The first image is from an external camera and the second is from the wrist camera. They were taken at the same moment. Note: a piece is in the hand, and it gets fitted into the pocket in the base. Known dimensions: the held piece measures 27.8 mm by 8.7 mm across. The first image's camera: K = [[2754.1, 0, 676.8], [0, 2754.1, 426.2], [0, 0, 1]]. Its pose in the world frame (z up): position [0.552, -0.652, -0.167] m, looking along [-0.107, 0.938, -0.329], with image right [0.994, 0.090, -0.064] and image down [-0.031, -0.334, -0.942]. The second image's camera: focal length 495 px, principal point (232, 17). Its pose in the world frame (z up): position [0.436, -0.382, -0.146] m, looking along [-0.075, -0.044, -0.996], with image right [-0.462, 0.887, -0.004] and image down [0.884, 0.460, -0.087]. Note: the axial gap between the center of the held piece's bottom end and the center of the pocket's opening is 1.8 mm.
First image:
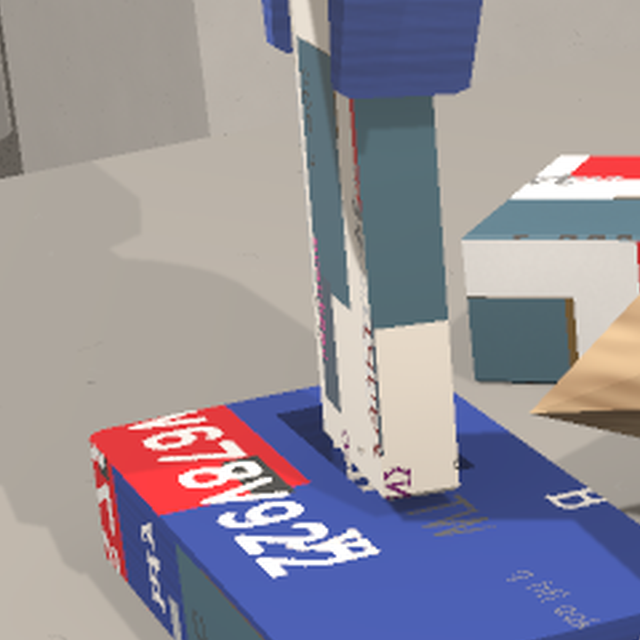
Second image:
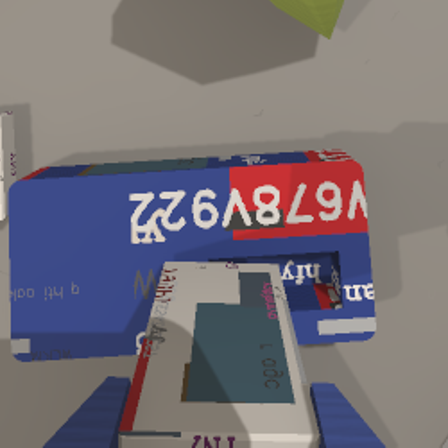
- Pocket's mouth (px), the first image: (372, 439)
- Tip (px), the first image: (389, 461)
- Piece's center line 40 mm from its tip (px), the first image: (363, 117)
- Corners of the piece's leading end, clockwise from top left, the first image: (330, 435), (392, 426), (453, 490), (387, 500)
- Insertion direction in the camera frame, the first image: [0.06, 0.94, 0.33]
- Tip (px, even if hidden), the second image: (221, 279)
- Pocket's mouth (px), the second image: (275, 283)
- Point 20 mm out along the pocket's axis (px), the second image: (283, 326)
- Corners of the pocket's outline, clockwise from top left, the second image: (208, 259), (338, 251), (343, 308), (211, 316)
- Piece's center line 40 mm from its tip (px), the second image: (219, 394)
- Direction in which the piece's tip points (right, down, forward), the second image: [-0.02, 0.05, 1.00]
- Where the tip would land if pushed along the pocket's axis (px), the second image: (221, 276)
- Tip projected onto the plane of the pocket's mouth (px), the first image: (391, 476)

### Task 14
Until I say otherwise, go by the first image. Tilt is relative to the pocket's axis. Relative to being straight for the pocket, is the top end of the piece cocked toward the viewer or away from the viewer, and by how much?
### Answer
Away from the viewer, 2°

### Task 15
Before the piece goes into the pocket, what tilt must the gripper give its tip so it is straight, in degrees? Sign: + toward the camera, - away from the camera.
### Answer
-2°

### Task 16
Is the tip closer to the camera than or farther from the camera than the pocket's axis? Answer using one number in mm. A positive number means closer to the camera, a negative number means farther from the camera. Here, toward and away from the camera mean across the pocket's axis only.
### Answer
13.5

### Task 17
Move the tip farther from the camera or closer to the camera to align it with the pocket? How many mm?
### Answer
Farther, 13.5 mm

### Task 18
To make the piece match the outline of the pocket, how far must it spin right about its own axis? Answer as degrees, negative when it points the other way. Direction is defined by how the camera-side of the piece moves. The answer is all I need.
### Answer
5

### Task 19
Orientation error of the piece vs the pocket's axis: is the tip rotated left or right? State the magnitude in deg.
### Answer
Left, 2 degrees

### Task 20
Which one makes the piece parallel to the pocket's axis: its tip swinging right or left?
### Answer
Right

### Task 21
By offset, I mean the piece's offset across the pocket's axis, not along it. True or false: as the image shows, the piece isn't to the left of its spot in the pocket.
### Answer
True

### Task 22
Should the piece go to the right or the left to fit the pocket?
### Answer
It should go to the left.
